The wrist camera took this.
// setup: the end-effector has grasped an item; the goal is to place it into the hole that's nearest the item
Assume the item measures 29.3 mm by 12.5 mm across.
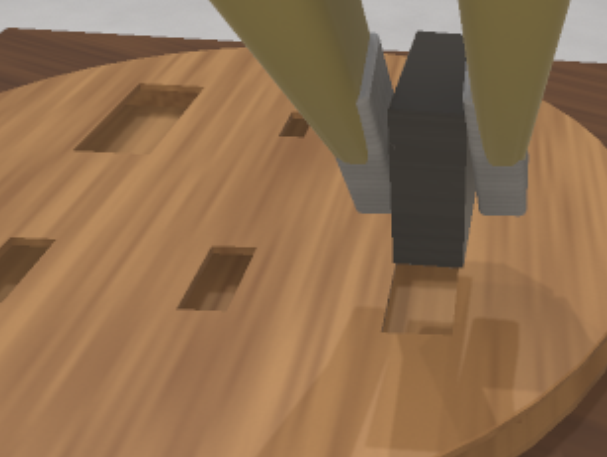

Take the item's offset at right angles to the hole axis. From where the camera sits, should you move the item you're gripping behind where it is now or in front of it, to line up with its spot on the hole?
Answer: Behind

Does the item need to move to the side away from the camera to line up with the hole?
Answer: Yes

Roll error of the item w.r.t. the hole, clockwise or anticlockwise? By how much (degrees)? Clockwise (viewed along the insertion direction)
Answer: 3 deg clockwise

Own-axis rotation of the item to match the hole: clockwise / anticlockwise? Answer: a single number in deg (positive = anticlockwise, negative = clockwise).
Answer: 3

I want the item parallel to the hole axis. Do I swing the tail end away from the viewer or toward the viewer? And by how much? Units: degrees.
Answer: 5 deg away

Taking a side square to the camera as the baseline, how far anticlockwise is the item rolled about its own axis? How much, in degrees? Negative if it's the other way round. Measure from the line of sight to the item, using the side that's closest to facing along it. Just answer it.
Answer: -7

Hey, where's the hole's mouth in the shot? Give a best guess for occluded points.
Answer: (424, 284)

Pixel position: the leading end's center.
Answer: (439, 216)

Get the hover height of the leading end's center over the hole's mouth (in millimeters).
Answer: 18.1

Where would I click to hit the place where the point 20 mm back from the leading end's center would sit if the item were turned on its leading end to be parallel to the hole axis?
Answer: (441, 123)

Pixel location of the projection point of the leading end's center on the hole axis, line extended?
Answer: (424, 210)

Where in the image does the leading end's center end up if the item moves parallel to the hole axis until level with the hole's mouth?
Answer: (437, 291)
